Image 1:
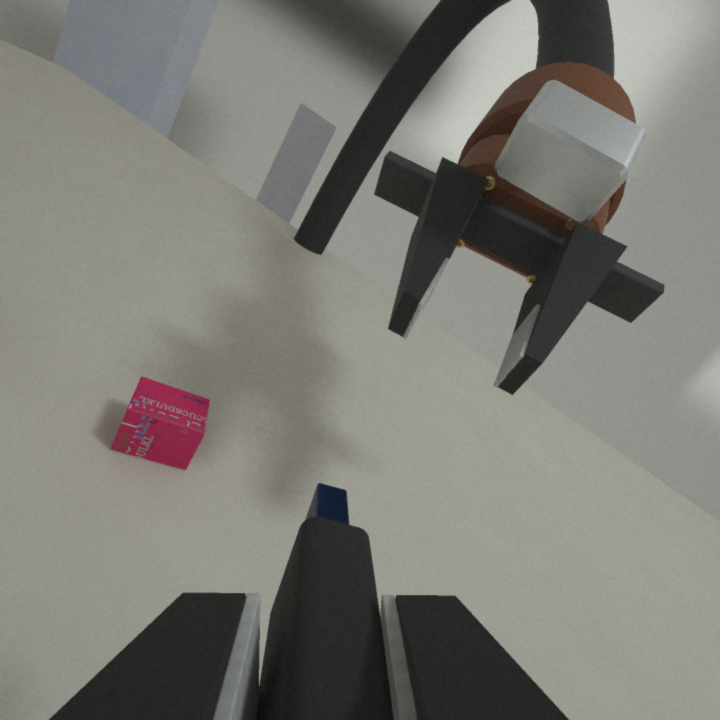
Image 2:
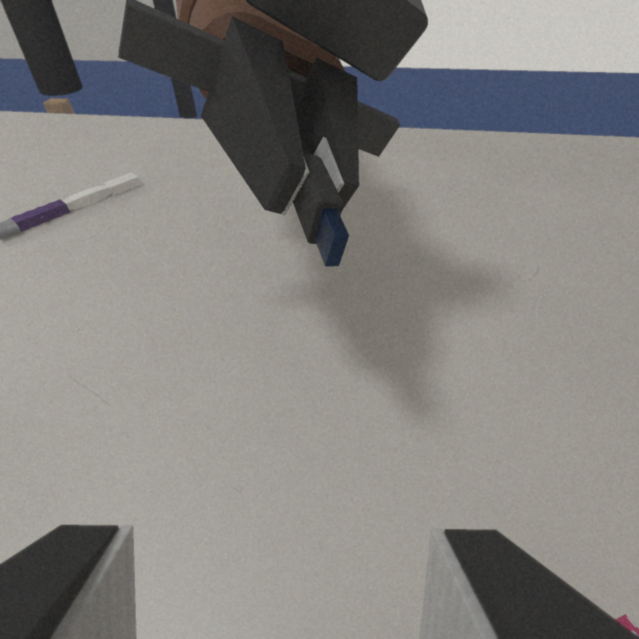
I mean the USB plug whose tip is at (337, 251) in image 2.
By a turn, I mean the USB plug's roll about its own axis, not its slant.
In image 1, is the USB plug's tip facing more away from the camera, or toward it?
away
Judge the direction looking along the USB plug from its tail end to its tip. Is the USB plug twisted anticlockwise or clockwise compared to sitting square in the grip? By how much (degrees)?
clockwise, 15°
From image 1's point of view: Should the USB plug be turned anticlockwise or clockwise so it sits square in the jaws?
anticlockwise
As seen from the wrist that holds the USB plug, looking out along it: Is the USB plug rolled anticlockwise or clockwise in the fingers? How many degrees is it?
clockwise, 15°
